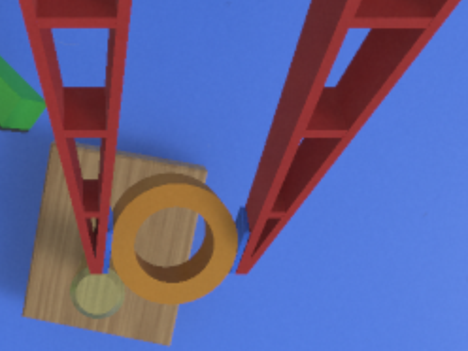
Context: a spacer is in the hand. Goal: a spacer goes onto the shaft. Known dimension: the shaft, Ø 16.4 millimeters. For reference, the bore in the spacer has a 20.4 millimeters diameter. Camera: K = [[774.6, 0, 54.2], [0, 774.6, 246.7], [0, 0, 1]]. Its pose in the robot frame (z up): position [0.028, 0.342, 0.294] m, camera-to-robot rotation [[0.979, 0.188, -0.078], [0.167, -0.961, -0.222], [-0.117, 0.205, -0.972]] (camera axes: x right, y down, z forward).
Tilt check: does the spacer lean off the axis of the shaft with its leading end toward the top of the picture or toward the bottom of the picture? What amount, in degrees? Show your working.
Leading end at [167, 231]
10 mm back along its center line: [172, 242]
If it were straight, that would be at [168, 238]
The difference has a component of 4.1 px toward the bottom of the picture
At about 3.81 px/mm, that's 4.1 / 3.81 = 1.1 mm
Its tail end leans asin(1.1 / 10) = 6° that way, so its leading end points toward the top of the picture
=> Up, 6 deg
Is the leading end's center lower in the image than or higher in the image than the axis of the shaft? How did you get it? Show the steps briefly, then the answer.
Leading end at [167, 231], shaft at [96, 294]
Gap along the axis ≈ 12.2 mm
Pushed straight on, it lands at [166, 223]
Its miss has a component of 72.7 px toward the top of the picture
Scale that way ≈ 3.37 px/mm
Offset = 72.7 / 3.37 = 21.6 mm
=> Higher
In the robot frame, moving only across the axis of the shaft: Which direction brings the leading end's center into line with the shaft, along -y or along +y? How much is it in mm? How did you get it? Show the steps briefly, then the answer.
Move right ≈ -19.6 mm, along [0.99, 0.17, 0.00]
Move toward the bottom of the picture ≈ 21.6 mm, along [0.17, -0.99, 0.00]
y: -19.6 × 0.17 + 21.6 × -0.99 = -24.7 mm
=> -y, 24.7 mm
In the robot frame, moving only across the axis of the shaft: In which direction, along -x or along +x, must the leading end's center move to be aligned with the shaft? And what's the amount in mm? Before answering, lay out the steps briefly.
Move right ≈ -19.6 mm, along [0.99, 0.17, 0.00]
Move toward the bottom of the picture ≈ 21.6 mm, along [0.17, -0.99, 0.00]
x: -19.6 × 0.99 + 21.6 × 0.17 = -15.7 mm
=> -x, 15.7 mm
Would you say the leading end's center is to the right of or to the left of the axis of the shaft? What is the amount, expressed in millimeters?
Right, 19.6 mm
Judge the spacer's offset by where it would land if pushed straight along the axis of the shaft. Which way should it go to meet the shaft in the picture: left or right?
Left
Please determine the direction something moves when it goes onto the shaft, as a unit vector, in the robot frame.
[0.00, 0.00, -1.00]
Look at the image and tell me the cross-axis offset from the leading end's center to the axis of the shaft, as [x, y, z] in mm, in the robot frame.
[-15.6, -24.6, 0.0]
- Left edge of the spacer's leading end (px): [107, 231]
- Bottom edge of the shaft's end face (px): [96, 314]
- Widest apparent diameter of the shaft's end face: 42 px
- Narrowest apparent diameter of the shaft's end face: 40 px
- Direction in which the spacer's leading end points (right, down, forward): [0.00, -0.31, 0.95]
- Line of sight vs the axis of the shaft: 16 deg
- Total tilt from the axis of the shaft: 9 deg
